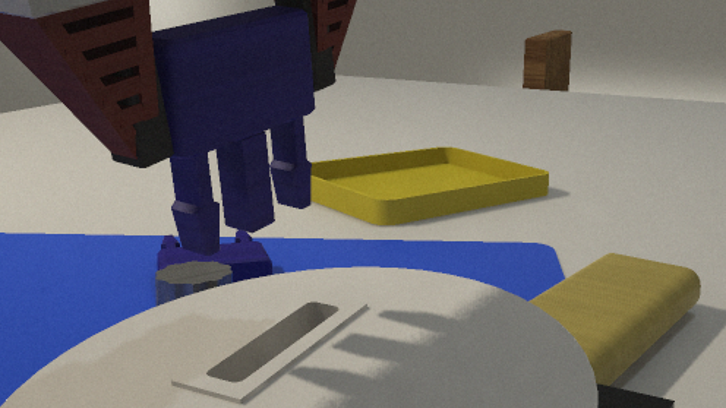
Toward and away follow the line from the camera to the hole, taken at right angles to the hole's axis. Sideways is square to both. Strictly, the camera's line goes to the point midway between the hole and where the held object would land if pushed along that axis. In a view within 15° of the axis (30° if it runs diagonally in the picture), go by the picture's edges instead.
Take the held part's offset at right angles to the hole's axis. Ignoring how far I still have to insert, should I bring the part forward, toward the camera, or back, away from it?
I should bring it forward.
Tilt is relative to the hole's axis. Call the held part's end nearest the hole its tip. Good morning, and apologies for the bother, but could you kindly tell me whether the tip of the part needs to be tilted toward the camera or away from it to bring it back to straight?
Toward
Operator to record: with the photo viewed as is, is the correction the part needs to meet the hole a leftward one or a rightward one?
Rightward
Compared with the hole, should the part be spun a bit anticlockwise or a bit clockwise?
anticlockwise
